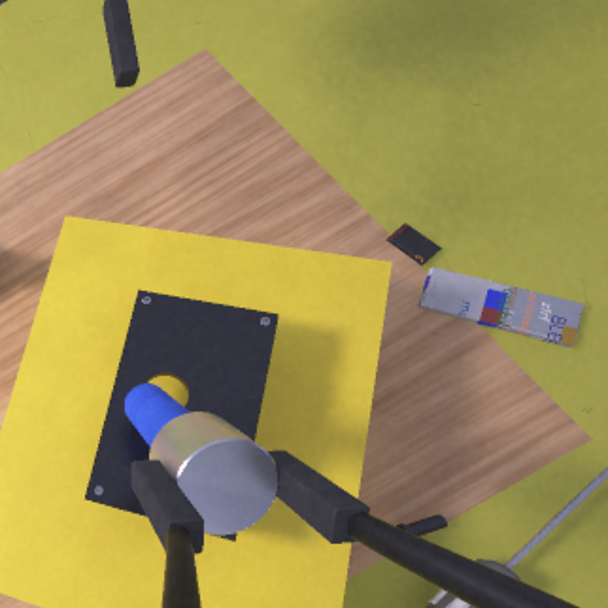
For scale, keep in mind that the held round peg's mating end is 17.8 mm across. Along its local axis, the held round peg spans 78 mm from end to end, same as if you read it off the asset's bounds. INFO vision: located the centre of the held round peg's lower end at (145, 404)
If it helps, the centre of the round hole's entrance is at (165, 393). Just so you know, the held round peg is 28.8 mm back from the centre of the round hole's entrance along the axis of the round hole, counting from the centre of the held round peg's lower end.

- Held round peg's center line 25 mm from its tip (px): (164, 423)
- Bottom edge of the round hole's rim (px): (167, 415)
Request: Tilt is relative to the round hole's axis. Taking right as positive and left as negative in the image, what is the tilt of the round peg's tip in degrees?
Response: -10°
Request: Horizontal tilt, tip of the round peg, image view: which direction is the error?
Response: Left
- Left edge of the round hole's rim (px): (143, 394)
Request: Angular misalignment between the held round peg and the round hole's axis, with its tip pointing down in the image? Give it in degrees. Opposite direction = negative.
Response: -30
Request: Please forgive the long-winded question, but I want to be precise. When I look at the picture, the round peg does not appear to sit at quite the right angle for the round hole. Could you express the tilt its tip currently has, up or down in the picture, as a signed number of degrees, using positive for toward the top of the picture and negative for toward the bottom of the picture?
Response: +30°
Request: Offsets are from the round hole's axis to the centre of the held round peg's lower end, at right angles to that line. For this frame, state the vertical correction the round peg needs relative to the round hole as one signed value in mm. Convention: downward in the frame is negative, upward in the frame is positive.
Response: +12.1 mm
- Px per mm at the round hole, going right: 2.2
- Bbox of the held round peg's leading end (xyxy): [124, 383, 167, 425]
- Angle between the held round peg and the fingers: 0 degrees
